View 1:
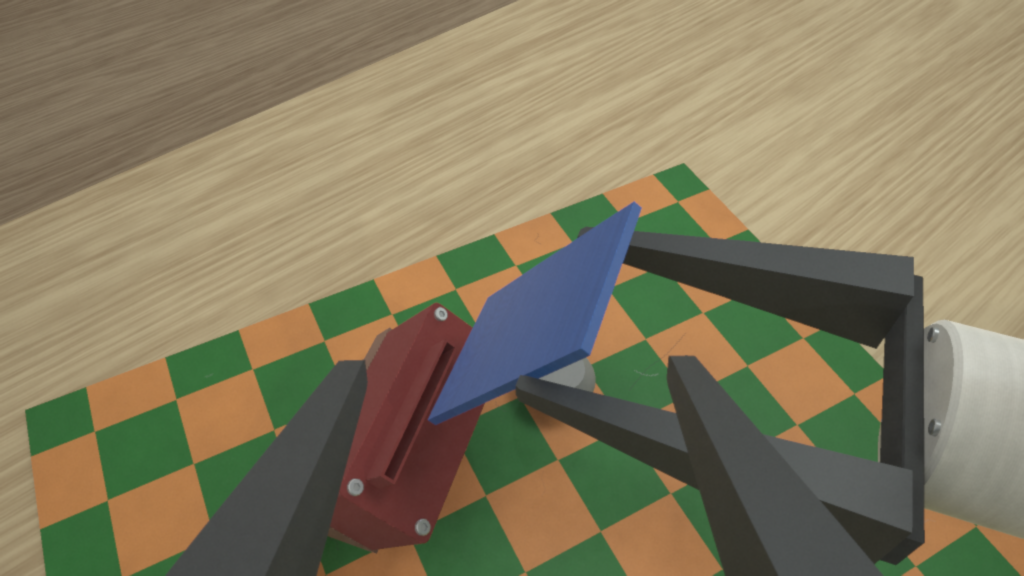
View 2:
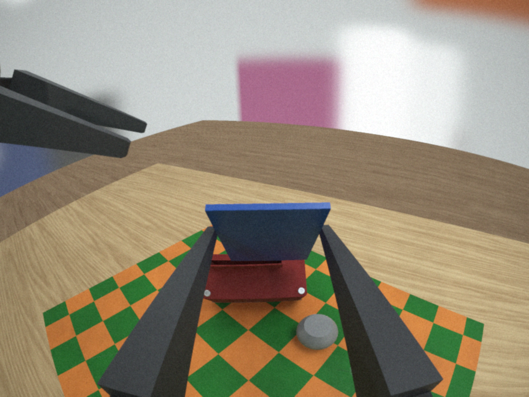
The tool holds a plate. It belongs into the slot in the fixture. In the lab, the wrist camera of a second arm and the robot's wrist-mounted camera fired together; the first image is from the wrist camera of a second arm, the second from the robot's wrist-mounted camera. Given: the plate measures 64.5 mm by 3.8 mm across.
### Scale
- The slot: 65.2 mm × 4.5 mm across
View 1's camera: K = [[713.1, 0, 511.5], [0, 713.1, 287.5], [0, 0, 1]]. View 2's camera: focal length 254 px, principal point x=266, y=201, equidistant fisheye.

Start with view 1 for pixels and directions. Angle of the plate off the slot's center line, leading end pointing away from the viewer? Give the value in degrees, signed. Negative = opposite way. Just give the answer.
+1

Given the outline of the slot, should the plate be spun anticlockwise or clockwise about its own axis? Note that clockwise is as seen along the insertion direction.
anticlockwise

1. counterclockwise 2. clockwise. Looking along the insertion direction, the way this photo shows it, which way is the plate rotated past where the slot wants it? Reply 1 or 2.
2

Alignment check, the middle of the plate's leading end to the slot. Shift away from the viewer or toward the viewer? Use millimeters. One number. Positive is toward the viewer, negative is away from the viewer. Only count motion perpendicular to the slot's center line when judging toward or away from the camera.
+18

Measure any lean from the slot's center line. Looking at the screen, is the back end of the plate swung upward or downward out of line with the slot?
upward

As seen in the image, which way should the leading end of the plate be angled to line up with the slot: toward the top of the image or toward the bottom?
top
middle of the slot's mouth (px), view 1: x=421, y=406
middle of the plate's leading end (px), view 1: x=462, y=357
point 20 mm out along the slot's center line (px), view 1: x=446, y=396
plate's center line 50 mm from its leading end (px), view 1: x=531, y=318
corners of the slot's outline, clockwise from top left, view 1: x=446, y=341, x=454, y=347, x=393, y=480, x=384, y=474
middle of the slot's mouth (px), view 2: x=245, y=262
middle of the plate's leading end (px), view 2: x=268, y=258
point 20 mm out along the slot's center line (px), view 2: x=243, y=257
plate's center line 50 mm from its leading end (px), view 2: x=268, y=238
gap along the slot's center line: 16 mm
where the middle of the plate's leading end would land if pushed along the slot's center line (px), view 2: x=268, y=262
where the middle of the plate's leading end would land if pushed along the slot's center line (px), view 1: x=443, y=367
